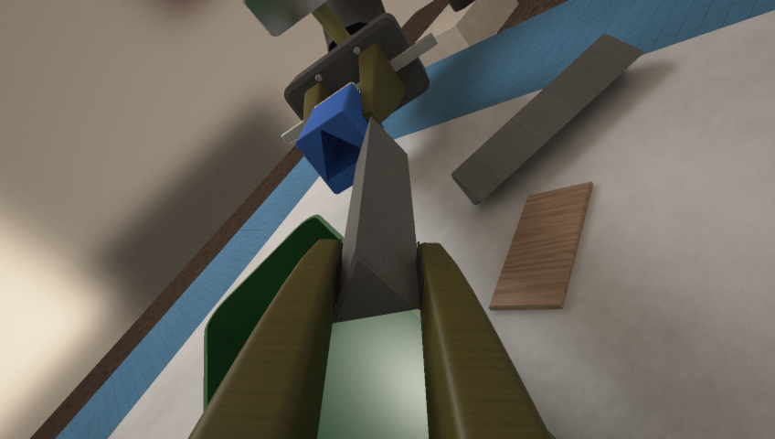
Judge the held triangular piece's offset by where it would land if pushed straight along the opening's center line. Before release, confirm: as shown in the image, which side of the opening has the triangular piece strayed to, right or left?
Right

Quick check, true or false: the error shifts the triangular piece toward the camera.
True

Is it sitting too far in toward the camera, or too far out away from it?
Too far in toward the camera

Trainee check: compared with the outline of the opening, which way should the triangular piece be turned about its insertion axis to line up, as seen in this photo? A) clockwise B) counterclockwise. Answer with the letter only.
B

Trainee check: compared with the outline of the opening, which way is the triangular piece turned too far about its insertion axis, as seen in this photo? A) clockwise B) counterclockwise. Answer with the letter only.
A

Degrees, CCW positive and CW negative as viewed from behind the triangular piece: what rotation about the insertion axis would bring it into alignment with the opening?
21°
